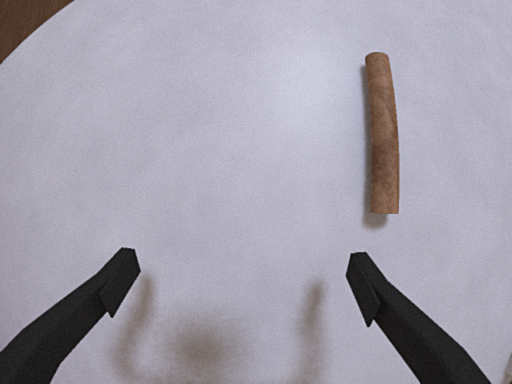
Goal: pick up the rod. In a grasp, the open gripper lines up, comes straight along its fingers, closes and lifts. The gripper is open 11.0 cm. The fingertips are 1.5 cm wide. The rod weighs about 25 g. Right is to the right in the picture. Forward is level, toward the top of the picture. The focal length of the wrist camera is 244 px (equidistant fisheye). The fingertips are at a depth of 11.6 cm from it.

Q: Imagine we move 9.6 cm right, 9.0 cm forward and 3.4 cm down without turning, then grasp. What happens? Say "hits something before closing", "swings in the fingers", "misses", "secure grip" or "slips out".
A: secure grip

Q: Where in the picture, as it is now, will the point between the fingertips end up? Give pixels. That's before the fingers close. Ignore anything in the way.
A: [378, 122]

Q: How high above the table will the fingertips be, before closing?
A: 1.1 cm

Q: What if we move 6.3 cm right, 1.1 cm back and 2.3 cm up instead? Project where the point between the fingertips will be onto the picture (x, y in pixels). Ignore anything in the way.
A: [380, 295]

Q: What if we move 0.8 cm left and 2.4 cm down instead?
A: [228, 257]

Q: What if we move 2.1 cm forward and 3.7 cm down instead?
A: [244, 222]

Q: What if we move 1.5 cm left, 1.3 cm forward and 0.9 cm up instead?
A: [205, 242]

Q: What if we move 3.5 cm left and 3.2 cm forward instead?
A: [170, 202]

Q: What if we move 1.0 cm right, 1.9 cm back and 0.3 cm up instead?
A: [260, 305]
